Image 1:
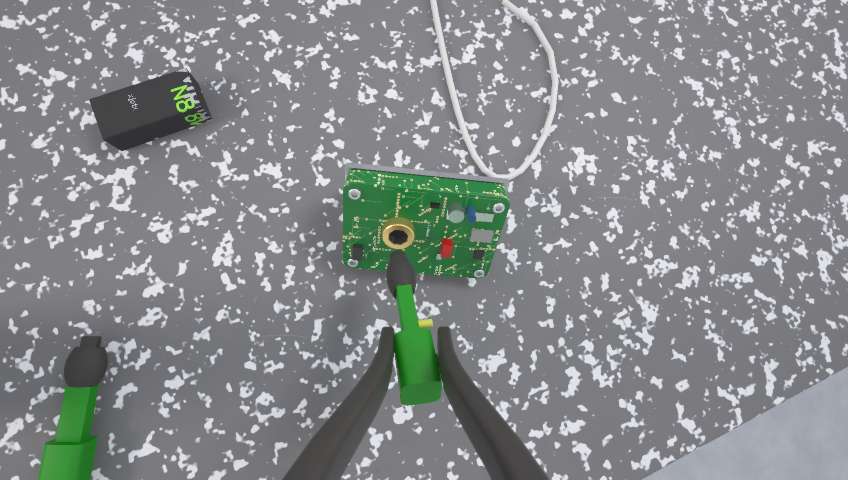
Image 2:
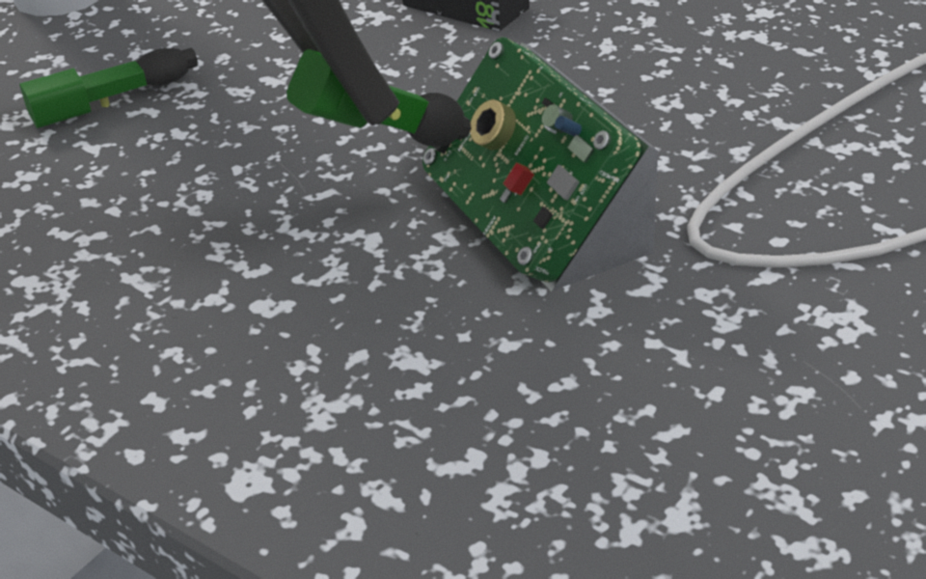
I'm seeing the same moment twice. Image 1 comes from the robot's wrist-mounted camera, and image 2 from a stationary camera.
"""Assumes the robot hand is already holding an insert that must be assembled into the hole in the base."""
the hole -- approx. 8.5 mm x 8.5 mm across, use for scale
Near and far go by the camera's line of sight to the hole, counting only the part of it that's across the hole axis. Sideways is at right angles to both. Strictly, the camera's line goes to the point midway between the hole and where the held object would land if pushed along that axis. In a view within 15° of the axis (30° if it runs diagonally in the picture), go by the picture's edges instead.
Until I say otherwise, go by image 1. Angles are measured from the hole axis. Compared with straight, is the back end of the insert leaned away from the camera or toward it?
Away from the camera
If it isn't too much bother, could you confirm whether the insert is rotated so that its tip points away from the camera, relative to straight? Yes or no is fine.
No
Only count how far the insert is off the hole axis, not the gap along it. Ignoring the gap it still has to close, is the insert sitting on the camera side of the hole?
No
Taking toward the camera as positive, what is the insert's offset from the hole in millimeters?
-5.2 mm
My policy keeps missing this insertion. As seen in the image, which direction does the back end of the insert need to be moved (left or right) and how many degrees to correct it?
Left, 9 degrees
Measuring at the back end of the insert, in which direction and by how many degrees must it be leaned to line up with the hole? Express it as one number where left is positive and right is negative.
+9°
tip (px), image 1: [397, 255]
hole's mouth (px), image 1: [398, 237]
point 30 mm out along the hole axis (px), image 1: [395, 283]
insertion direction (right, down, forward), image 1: [0.00, -0.64, 0.77]
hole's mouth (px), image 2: [485, 121]
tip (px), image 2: [463, 128]
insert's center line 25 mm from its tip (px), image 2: [410, 112]
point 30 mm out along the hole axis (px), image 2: [419, 90]
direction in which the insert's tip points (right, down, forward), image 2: [0.66, 0.11, 0.75]
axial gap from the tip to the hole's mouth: 0.70 cm
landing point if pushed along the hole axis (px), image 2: [478, 135]
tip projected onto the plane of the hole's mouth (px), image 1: [397, 245]
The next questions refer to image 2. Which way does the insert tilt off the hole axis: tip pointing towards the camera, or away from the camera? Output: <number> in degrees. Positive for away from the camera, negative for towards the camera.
9
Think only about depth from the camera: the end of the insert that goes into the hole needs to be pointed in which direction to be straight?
Toward the camera
